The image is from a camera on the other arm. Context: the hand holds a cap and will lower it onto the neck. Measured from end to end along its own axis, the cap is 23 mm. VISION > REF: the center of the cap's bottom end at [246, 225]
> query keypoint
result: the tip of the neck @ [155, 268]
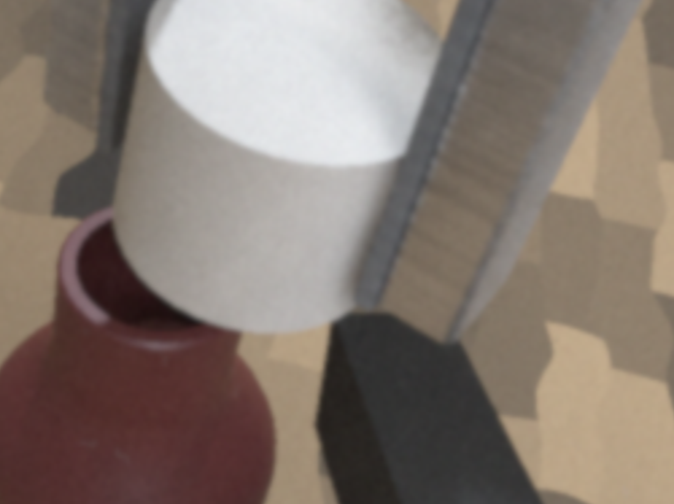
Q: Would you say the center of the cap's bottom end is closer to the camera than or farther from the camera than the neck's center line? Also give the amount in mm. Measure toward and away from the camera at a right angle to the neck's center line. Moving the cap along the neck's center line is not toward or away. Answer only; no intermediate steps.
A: 4.9 mm closer
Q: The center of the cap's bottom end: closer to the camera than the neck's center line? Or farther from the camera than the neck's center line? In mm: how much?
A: 4.9 mm closer
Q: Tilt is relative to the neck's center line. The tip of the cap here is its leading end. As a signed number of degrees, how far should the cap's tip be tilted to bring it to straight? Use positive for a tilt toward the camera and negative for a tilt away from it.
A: +2°
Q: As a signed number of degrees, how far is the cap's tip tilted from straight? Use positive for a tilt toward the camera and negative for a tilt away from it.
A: -2°
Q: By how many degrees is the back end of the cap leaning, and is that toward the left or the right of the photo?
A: 3°, toward the right.
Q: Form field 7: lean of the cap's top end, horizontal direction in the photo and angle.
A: Right, 3°
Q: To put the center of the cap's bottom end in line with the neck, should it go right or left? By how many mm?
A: 8.6 mm left
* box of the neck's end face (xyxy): [61, 202, 249, 343]
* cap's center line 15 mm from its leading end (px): [281, 118]
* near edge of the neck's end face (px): [139, 340]
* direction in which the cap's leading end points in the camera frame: [-0.10, 0.66, 0.74]
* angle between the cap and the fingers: 4°
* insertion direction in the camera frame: [-0.06, 0.70, 0.71]
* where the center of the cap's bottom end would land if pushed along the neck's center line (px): [224, 316]
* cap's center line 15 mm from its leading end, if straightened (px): [273, 112]
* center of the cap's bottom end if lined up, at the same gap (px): [171, 177]
